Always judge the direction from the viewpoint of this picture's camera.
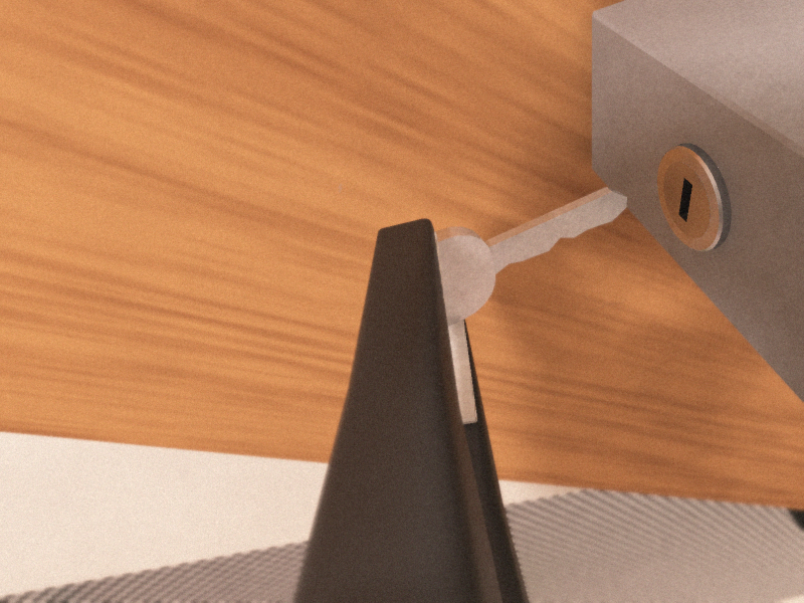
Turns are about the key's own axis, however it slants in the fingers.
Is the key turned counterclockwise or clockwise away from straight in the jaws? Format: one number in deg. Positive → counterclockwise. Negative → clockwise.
7
